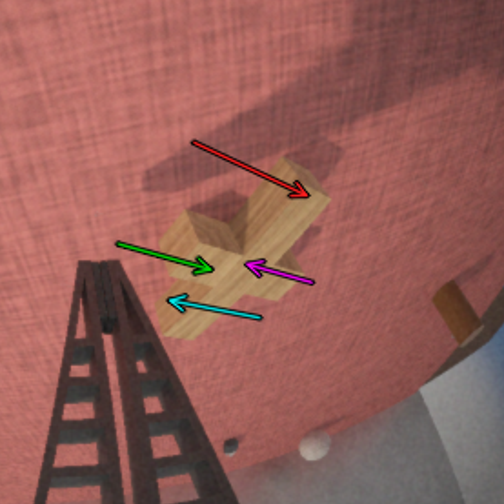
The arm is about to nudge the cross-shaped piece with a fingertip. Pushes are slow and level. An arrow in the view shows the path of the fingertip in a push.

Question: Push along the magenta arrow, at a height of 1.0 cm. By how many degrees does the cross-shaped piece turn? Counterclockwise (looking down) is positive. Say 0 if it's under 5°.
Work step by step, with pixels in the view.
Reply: The push goes from (312, 282) to (247, 264).
In the view, it goes mostly left.
The center of mass is at (236, 259).
The push's line passes through the center of mass.
Pushing left, through the center of mass, slides it with almost no turn.
Answer: 0
